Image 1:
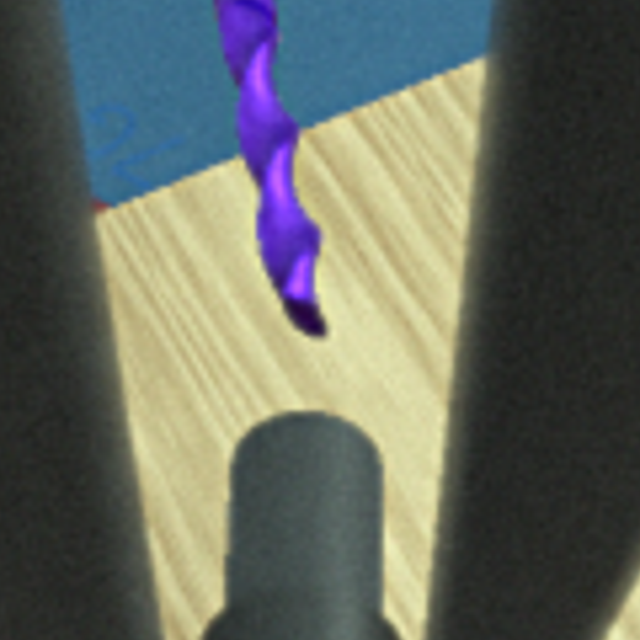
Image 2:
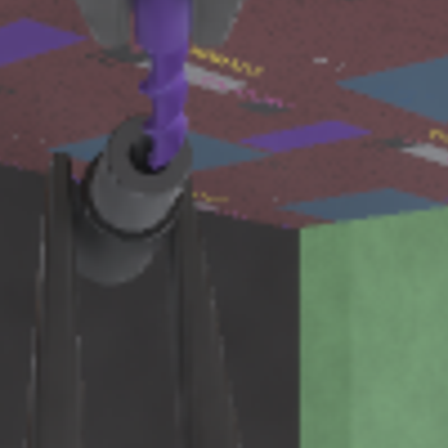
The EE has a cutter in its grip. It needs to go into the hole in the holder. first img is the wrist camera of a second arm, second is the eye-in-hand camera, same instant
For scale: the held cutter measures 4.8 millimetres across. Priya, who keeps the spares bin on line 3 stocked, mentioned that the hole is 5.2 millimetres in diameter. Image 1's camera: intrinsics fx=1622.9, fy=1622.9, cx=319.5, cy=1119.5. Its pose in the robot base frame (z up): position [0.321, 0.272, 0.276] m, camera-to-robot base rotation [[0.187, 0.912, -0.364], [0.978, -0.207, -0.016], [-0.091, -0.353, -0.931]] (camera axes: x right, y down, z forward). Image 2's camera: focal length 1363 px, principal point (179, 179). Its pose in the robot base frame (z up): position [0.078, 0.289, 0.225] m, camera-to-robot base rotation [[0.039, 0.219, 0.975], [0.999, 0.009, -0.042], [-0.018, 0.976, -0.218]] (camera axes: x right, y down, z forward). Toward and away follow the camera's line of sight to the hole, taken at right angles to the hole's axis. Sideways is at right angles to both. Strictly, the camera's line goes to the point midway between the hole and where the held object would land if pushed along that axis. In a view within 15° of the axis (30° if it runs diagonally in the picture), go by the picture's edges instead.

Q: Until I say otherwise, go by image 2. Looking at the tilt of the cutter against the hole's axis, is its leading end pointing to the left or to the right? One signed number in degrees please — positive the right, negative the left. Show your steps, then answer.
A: Leading end at (163, 149)
30 mm back along its center line: (162, 50)
If it were straight, that would be at (212, 53)
The difference has a component of 46.4 px to the left
At about 10.98 px/mm, that's 46.4 / 10.98 = 4.2 mm
Its back end leans asin(4.2 / 30) = 8° that way, so its leading end points to the right
Answer: +8
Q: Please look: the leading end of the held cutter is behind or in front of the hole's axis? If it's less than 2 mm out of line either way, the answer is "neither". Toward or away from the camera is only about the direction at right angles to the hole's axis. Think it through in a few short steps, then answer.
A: Image 2: leading end at (163, 149), hole at (149, 154)
Image 1: leading end at (305, 317), hole at (306, 467)
Let g be the gap along the axis, d the offset away from image 2's camera, and s the offset to the right in image 2
s ≈ 1.2 mm
In image 2 it looks 1.2 mm out along the axis: 0.32 g + 0.95 d - 0.01 s = 1.2
In image 1 it looks 10.0 mm out along the axis: 0.69 g - 0.62 d + 0.37 s = 10.0
Solving: g = 11.5 mm, d = -2.6 mm
Answer: In front
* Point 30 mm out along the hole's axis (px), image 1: (313, 179)
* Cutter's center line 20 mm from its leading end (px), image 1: (270, 138)
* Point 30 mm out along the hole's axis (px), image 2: (191, 67)
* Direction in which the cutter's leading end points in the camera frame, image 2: [-0.01, 0.28, 0.96]
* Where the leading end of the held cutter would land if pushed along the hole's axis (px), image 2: (149, 177)
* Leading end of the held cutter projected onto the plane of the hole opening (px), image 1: (302, 435)
